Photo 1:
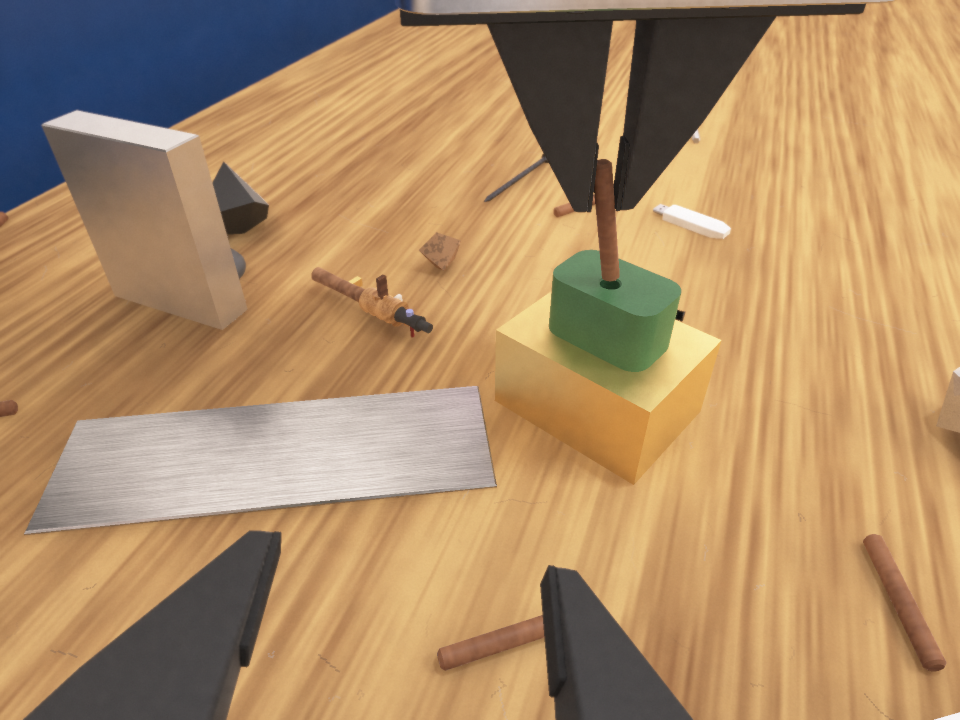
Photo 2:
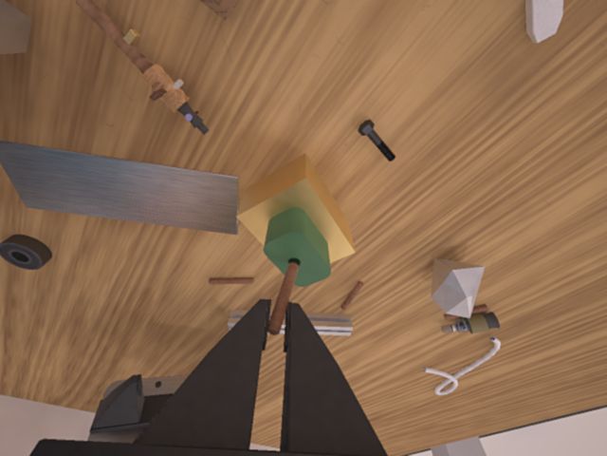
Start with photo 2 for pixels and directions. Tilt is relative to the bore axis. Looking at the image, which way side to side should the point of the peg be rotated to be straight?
Left
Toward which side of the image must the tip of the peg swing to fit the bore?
Left
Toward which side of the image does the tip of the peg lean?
Right
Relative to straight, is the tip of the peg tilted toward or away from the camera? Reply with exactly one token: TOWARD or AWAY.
AWAY
